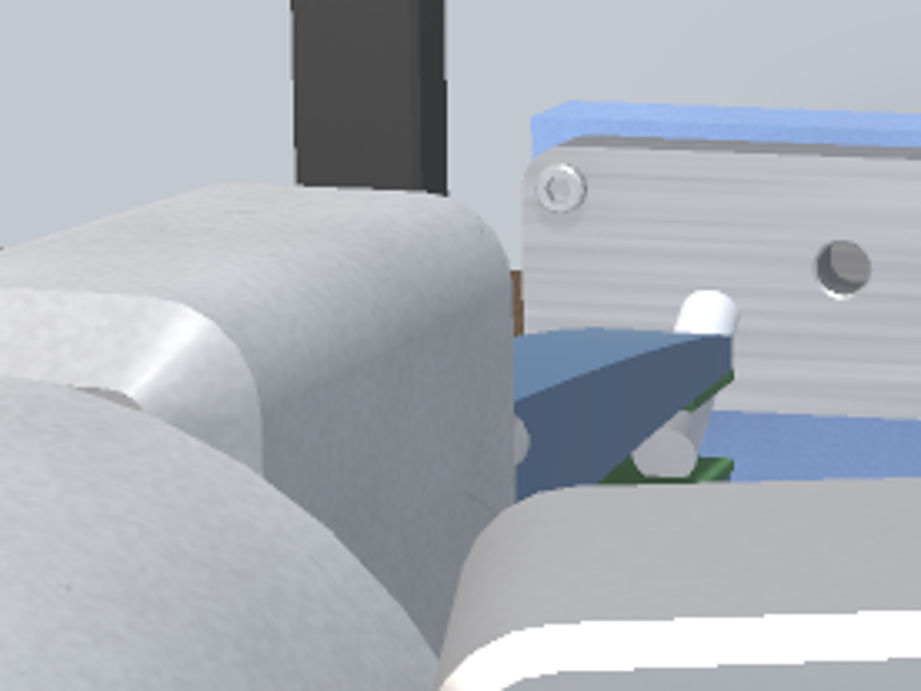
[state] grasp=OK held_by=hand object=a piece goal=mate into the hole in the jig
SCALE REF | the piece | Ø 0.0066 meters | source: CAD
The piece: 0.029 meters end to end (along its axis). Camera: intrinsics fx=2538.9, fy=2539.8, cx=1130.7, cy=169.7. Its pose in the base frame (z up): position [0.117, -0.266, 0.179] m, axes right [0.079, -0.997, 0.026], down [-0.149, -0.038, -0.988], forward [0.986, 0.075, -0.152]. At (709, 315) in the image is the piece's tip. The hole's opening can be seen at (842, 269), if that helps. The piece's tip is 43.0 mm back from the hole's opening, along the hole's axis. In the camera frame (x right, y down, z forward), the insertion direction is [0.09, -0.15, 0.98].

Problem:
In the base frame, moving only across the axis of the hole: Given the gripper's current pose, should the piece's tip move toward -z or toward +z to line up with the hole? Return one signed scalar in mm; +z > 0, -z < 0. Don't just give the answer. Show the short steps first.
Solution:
Move to the right ≈ 6.5 mm, along [-0.01, -1.00, 0.03]
Move toward the bottom of the picture ≈ 2.8 mm, along [0.00, -0.03, -1.00]
z: 6.5 × 0.03 + 2.8 × -1.0 = -2.6 mm
=> -2.6

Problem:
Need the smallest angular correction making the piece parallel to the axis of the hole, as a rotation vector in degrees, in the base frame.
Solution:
[0, 18, -5]

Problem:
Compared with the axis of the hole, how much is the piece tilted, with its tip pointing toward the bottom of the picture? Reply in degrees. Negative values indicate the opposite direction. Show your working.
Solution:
Tip at (709, 315)
20 mm back along its center line: (679, 408)
If it were straight, that would be at (662, 354)
The difference has a component of 56.6 px toward the bottom of the picture
At about 9.17 px/mm, that's 56.6 / 9.17 = 6.2 mm
Its tail end leans asin(6.2 / 20) = 18° that way, so its tip points toward the top of the picture
=> -18

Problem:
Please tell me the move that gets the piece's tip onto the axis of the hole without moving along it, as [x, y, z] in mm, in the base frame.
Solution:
[-0.1, -6.6, -2.6]

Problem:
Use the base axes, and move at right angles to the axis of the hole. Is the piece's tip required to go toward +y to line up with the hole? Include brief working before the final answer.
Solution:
Move to the right ≈ 6.5 mm, along [-0.01, -1.00, 0.03]
Move toward the bottom of the picture ≈ 2.8 mm, along [0.00, -0.03, -1.00]
y: 6.5 × -1.0 + 2.8 × -0.03 = -6.6 mm
=> No

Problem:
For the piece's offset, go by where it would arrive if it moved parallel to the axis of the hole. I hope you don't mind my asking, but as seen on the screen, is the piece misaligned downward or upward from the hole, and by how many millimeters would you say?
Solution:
Upward, 2.8 mm

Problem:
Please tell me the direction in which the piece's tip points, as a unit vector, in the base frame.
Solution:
[0.95, 0.07, 0.31]

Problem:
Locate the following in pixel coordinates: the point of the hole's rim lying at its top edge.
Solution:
(841, 243)

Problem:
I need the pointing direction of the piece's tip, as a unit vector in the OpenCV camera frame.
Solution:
[0.01, -0.45, 0.89]

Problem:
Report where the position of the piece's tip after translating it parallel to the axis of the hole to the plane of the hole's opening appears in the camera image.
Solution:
(792, 247)

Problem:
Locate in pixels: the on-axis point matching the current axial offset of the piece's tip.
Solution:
(766, 340)
